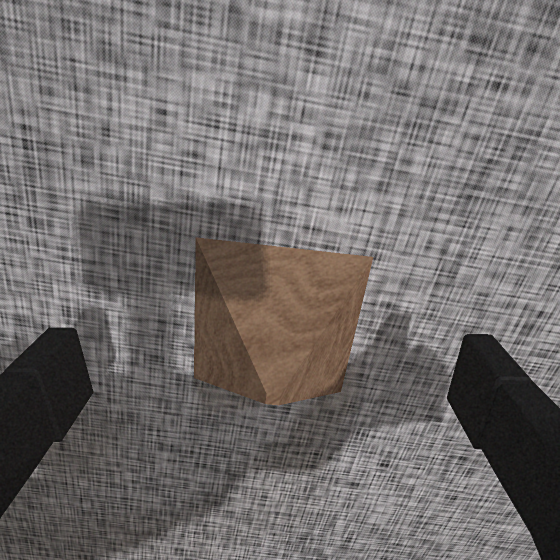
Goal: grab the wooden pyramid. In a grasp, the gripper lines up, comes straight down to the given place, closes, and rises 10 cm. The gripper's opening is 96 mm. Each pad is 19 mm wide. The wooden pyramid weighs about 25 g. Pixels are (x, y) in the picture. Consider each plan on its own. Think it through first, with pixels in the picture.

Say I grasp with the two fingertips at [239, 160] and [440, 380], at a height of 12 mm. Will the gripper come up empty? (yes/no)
Way in: clear.
The fingers overlap it by 6 mm from their tips.
They meet a corner or a slope.
That's too steep for friction to hold.
Answer: yes

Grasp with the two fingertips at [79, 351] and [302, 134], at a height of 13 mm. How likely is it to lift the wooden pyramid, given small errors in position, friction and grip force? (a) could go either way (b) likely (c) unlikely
Way in: clear.
Between the pads: nothing. They close 6 mm short of it.
Answer: c
